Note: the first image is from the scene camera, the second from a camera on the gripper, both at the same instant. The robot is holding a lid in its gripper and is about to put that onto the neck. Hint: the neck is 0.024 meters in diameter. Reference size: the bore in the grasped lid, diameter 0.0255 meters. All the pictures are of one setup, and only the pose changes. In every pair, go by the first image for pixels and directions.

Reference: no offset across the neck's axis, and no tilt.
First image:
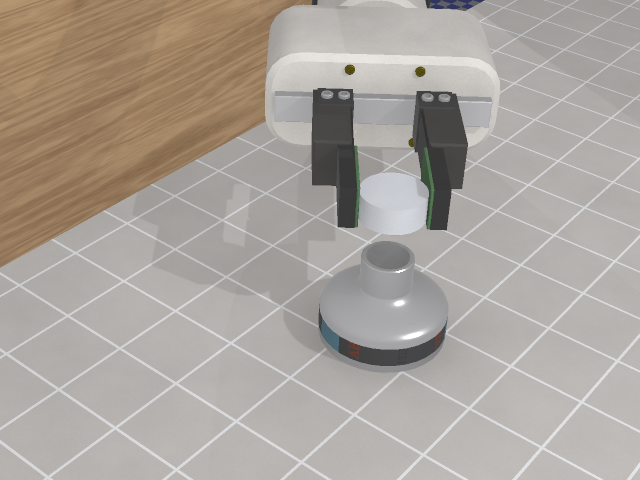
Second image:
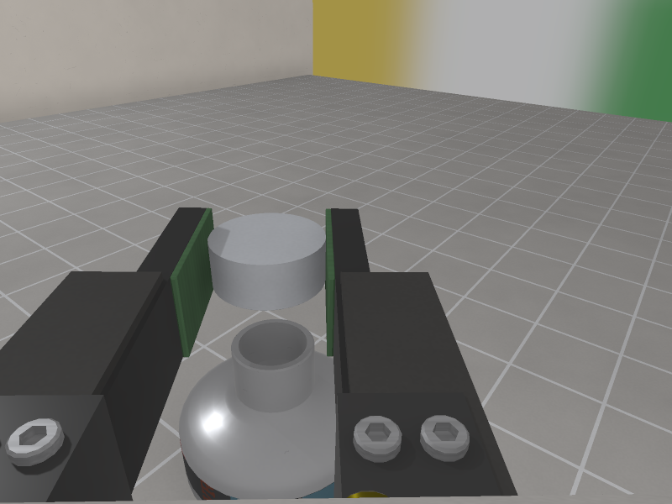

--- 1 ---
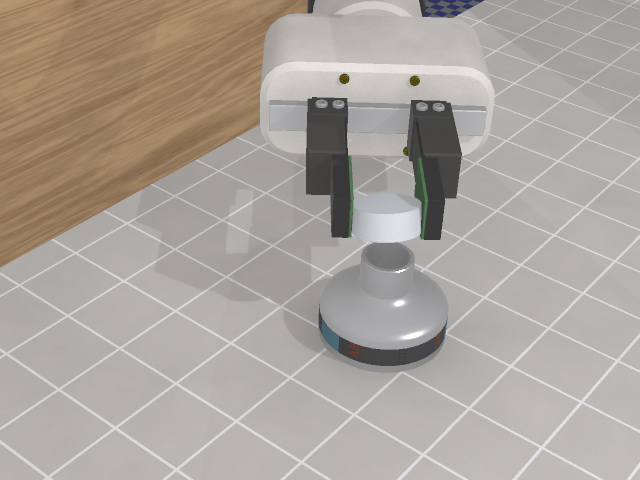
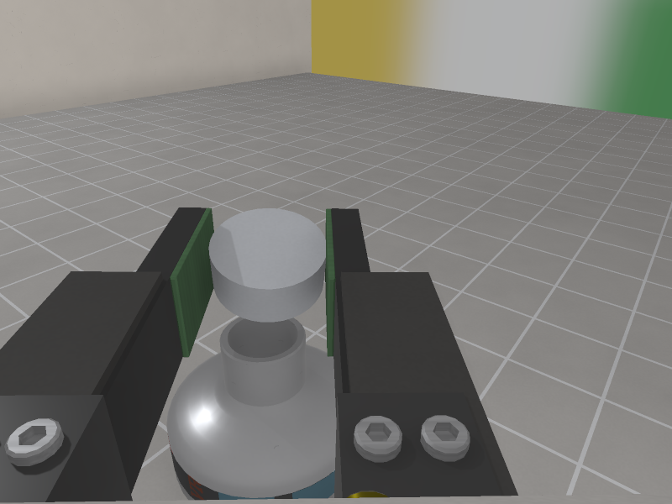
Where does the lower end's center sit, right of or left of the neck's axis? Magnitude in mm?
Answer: Left, 1.6 mm
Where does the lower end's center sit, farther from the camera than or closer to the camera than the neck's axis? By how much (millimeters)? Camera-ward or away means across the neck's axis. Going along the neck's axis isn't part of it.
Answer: Closer, 4.3 mm

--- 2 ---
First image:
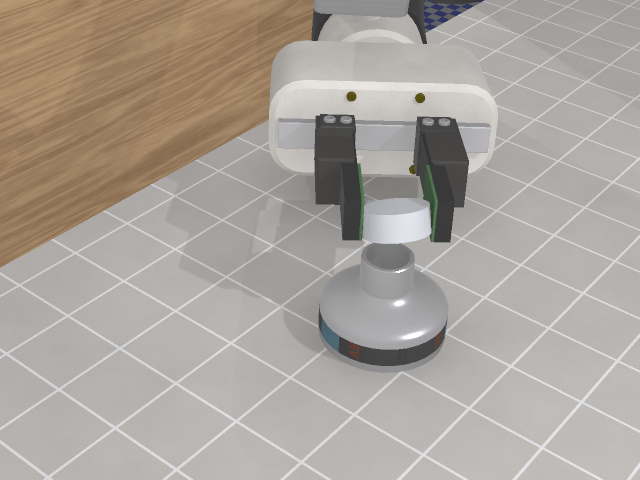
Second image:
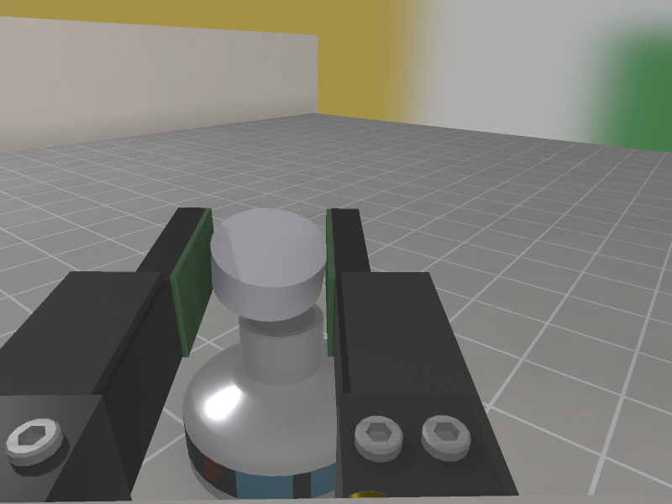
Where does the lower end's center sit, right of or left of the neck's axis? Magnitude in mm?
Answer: Right, 3.2 mm
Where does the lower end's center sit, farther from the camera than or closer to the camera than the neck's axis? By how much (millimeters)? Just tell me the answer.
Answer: Farther, 0.9 mm

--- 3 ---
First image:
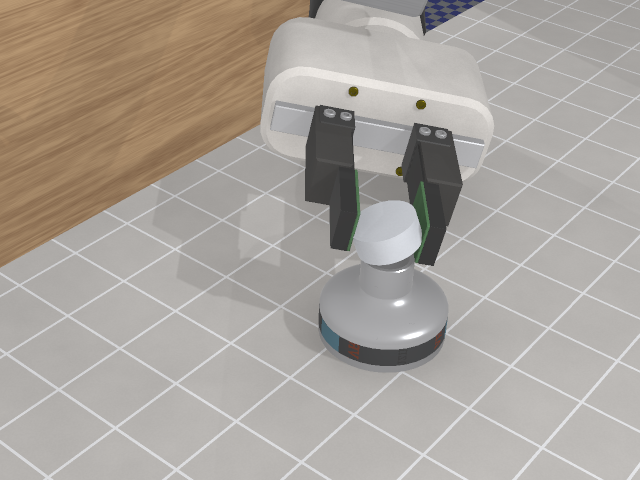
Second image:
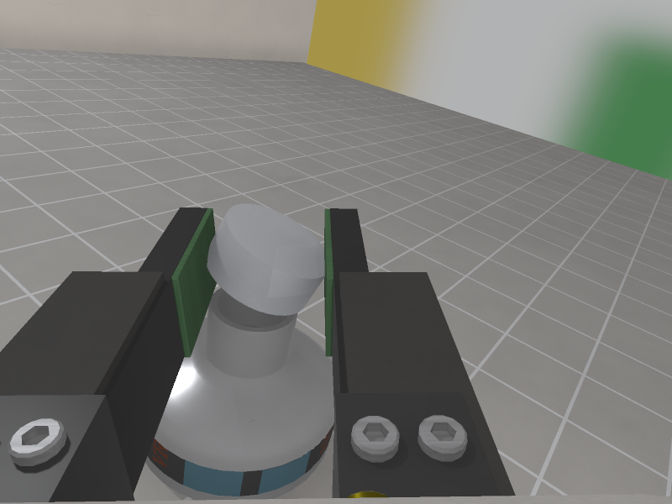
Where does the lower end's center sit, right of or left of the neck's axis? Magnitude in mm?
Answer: Right, 0.4 mm
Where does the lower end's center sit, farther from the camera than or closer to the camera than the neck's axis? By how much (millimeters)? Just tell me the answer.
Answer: Closer, 2.1 mm
